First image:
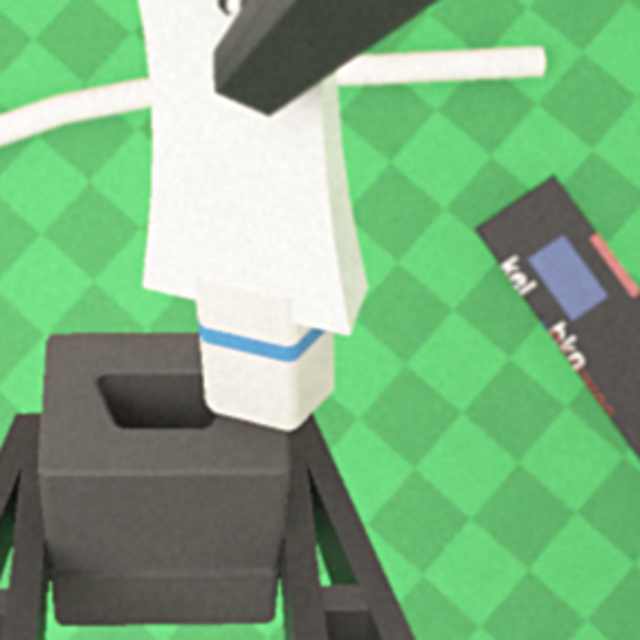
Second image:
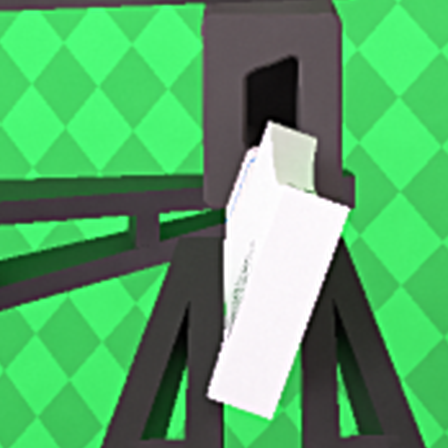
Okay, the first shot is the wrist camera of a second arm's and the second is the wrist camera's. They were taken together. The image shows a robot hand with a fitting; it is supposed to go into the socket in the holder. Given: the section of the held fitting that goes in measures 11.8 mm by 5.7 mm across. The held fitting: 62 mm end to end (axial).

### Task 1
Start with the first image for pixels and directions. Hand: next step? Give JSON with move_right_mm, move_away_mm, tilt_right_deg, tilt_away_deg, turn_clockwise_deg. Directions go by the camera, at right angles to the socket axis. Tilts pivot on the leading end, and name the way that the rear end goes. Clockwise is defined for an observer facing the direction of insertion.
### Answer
{"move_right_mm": -8.4, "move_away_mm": 0.9, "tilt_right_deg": 4, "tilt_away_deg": 0, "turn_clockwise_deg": -21}
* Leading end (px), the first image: [260, 396]
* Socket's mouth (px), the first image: [164, 398]
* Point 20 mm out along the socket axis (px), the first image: [163, 247]
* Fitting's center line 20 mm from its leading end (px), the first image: [252, 241]
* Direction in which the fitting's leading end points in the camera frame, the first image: [0.06, 0.70, 0.72]
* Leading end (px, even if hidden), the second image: [261, 189]
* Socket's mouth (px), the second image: [272, 111]
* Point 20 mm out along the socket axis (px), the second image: [275, 145]
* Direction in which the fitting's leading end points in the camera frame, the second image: [-0.07, -0.03, 1.00]
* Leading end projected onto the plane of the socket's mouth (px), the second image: [261, 185]
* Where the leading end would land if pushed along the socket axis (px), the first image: [259, 410]

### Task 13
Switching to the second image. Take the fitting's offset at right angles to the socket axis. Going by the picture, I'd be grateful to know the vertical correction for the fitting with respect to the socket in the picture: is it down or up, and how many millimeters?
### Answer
Up, 8.4 mm

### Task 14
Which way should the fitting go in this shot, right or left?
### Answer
It should go right.

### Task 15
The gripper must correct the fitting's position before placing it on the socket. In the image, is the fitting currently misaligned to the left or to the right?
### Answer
To the left

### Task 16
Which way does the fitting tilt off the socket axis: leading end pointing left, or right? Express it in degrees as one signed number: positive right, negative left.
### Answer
-1

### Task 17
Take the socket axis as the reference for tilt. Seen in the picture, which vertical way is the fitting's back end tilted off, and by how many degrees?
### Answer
Up, 4°

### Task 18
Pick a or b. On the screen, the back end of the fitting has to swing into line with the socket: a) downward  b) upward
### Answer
a
